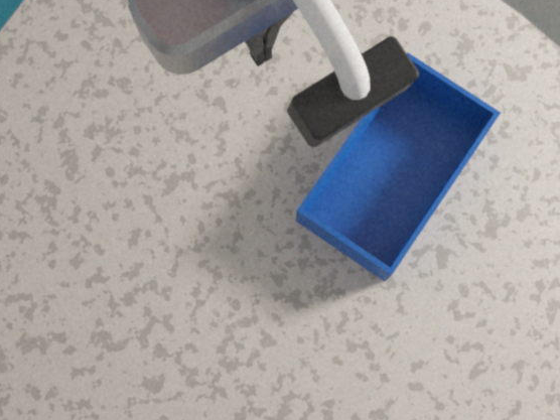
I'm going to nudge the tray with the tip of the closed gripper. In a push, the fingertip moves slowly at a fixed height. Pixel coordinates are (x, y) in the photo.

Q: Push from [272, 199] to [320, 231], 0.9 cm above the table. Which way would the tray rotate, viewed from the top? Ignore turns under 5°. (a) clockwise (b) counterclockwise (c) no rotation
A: b
